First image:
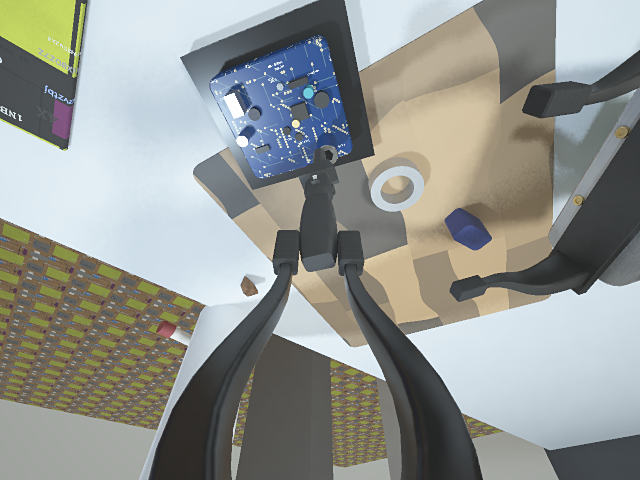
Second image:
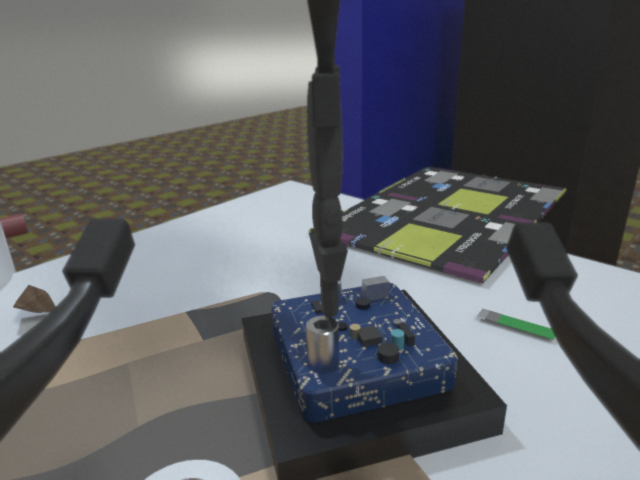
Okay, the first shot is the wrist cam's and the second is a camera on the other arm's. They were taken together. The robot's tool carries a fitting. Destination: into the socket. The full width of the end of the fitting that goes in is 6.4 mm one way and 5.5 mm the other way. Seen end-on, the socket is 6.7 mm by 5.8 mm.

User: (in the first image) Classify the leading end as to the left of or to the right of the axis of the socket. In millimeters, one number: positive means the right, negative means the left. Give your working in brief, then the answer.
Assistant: Leading end at [319, 151], socket at [327, 155]
Gap along the axis ≈ 1.2 mm
Pushed straight in, it lands at [319, 150]
Its miss has a component of 8.1 px to the left
Scale that way ≈ 1.9 px/mm
Offset = 8.1 / 1.9 = 4.3 mm
So: -4.3
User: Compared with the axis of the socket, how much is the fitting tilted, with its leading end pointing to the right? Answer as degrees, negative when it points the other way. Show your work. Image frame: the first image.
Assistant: Leading end at [319, 151]
50 mm back along its center line: [318, 208]
If it were straight, that would be at [318, 207]
The difference has a component of 0.1 px to the right
At about 2.57 px/mm, that's 0.1 / 2.57 = 0.0 mm
Its rear end leans asin(0.0 / 50) = 0° that way
So: 0
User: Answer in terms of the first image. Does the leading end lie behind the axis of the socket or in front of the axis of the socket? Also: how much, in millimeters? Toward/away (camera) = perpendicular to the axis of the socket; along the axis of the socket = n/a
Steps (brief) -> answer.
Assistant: The first image: leading end at [319, 151], socket at [327, 155]
The second image: leading end at [330, 314], socket at [322, 324]
Let g be the gap along the axis, d the offset away from the first image's camera, and s the offset to the right in the first image
s ≈ -4.3 mm
In the first image it looks -2.1 mm out along the axis: 0.43 g + 0.9 d + 0.03 s = -2.1
In the second image it looks 3.4 mm out along the axis: 0.83 g + 0.01 d - 0.56 s = 3.4
Solving: g = 1.2 mm, d = -2.8 mm
So: in front, 2.8 mm
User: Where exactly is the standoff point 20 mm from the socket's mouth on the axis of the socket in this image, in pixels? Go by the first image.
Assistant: [328, 174]
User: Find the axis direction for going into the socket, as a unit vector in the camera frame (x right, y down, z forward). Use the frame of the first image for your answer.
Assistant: [0.00, -0.67, 0.75]
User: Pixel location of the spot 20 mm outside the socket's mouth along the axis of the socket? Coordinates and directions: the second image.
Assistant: [320, 273]
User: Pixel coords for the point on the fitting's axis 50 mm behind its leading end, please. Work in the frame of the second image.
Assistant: [325, 179]
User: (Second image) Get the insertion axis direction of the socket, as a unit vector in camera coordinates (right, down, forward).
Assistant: [0.03, 0.91, 0.41]
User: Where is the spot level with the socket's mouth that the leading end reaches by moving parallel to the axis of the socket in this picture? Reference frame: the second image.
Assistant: [330, 317]
